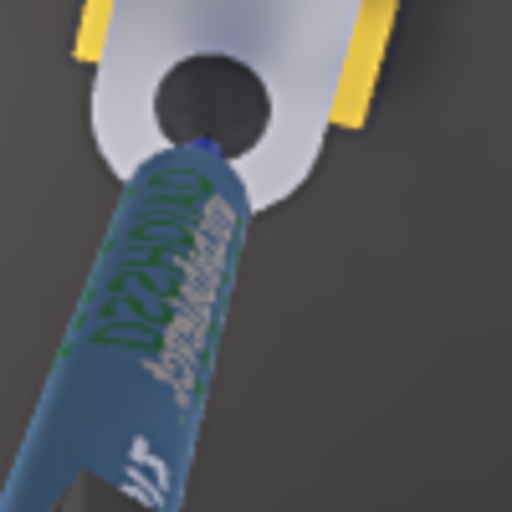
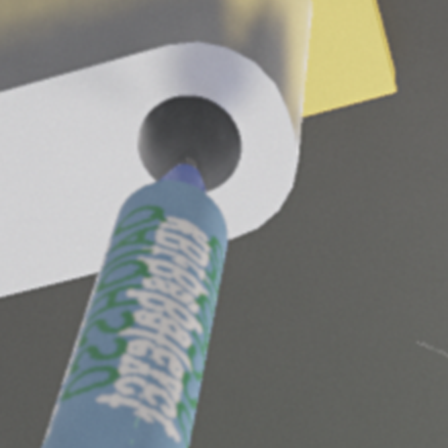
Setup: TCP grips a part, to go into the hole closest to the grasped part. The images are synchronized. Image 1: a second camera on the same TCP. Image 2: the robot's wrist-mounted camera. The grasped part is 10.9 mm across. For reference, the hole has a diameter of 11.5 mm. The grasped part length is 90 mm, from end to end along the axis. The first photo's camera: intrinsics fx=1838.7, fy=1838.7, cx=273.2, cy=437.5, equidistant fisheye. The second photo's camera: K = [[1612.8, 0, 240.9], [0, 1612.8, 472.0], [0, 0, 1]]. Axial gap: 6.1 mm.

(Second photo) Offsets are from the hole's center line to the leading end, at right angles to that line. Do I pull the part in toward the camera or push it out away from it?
Push it out away from the camera, 0.7 mm.

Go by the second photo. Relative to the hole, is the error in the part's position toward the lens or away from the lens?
Toward the lens

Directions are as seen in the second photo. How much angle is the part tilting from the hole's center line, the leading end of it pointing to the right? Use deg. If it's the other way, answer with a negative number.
0

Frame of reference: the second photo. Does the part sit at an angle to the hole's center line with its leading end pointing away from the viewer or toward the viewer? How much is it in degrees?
Toward, 1°

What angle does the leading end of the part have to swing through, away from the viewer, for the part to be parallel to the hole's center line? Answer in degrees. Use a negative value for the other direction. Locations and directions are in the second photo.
1

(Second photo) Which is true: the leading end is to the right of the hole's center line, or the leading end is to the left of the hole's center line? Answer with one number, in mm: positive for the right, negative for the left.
0.4

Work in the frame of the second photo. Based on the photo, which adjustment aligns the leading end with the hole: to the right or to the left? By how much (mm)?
Left, 0.4 mm
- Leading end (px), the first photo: (208, 139)
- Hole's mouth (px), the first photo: (212, 108)
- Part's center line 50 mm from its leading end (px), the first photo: (127, 391)
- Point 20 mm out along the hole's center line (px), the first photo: (189, 190)
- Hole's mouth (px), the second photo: (189, 145)
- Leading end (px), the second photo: (189, 162)
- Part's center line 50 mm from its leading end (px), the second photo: (122, 422)
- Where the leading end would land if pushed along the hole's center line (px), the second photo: (194, 140)
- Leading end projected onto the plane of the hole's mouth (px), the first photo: (214, 115)

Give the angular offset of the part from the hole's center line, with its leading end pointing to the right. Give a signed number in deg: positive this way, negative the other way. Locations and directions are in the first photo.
1
